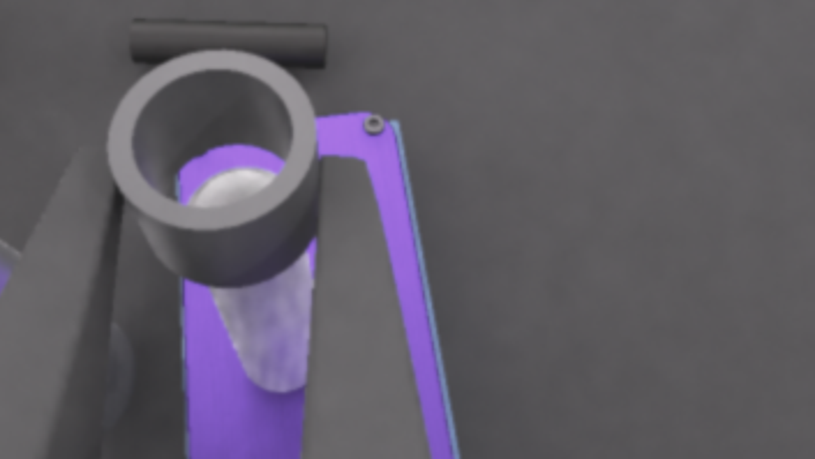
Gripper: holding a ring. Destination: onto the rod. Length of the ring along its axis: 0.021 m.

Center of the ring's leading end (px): [233, 205]
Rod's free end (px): [240, 210]
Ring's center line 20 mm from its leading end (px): [213, 138]
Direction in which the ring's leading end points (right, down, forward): [0.01, 0.44, 0.90]
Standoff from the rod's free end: 5.5 mm
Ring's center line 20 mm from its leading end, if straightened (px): [210, 133]

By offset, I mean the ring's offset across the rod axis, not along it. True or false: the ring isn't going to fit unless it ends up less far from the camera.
False

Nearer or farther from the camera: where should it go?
farther

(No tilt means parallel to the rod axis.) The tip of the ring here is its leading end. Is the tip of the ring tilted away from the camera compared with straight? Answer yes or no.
yes

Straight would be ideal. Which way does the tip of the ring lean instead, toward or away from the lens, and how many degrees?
Away from the lens, 3°

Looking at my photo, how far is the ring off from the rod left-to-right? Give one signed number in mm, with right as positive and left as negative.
-0.8 mm

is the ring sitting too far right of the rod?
no
